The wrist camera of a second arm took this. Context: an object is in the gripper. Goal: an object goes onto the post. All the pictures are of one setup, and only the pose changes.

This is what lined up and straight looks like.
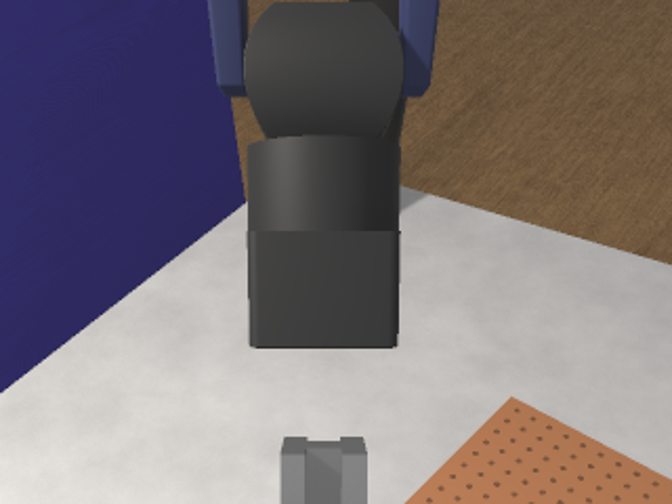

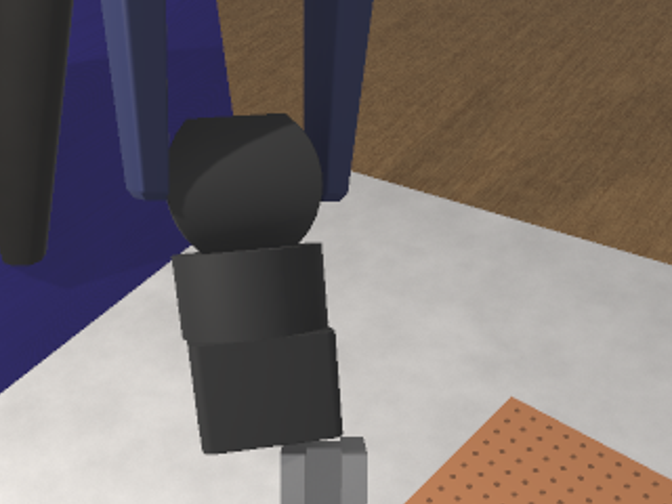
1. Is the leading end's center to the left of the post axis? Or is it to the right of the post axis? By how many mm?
left, 12.1 mm
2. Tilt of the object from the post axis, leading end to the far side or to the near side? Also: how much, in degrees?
far side, 4°
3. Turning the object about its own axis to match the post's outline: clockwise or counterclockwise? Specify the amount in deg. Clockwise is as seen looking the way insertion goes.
clockwise, 11°
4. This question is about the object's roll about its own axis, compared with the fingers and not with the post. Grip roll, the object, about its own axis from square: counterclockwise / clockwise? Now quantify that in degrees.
clockwise, 17°

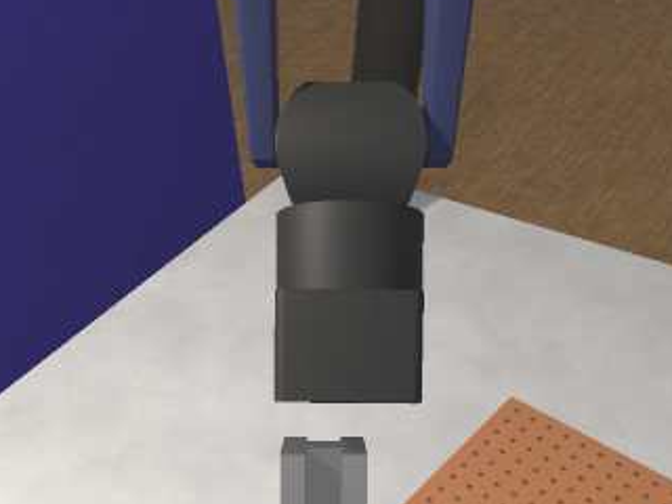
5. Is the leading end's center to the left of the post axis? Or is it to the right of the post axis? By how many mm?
right, 5.0 mm
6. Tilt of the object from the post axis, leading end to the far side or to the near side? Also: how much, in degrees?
near side, 7°
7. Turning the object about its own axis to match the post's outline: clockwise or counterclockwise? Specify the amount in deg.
counterclockwise, 2°
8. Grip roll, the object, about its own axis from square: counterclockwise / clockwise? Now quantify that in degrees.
clockwise, 2°

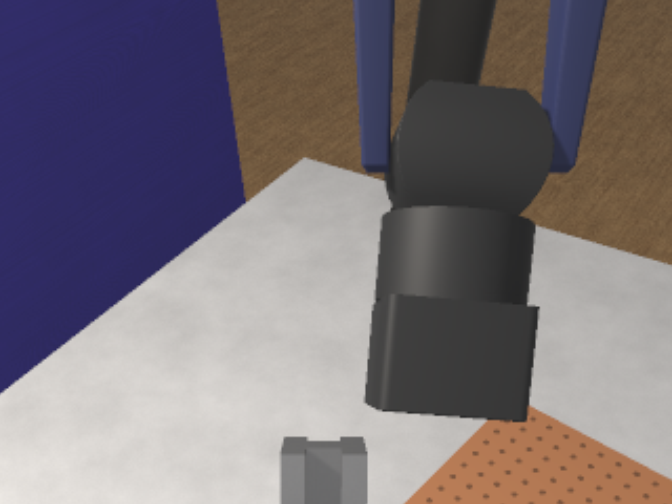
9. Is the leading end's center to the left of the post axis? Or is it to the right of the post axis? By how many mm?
right, 23.6 mm
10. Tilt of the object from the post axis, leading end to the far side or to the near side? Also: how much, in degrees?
near side, 7°
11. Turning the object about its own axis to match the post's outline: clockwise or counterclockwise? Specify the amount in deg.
clockwise, 2°
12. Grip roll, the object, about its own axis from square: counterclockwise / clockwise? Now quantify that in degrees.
counterclockwise, 5°

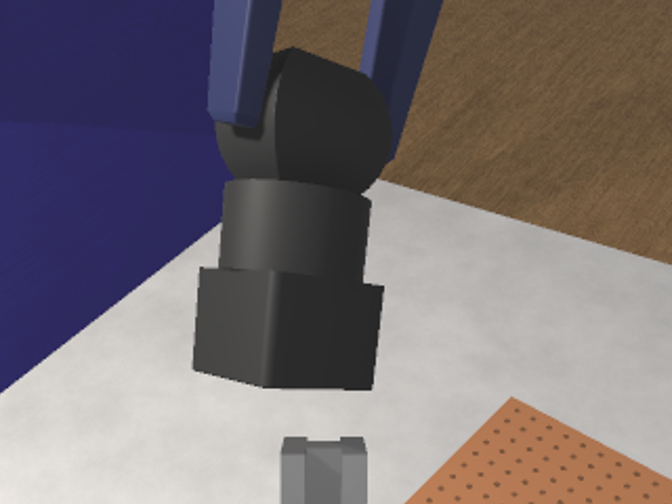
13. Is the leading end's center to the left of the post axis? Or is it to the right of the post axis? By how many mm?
left, 8.8 mm
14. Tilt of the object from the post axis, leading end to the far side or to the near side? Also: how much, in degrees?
near side, 2°
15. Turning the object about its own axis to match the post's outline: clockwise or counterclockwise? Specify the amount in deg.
clockwise, 39°
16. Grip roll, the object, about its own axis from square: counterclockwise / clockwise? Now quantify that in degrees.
0°
